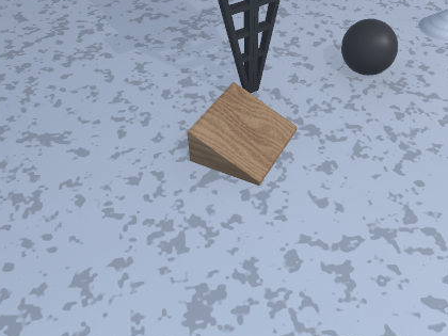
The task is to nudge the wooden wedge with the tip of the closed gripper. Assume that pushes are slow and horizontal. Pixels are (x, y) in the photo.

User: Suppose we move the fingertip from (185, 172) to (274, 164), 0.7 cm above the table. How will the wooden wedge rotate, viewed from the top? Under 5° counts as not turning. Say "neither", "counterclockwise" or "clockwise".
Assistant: counterclockwise
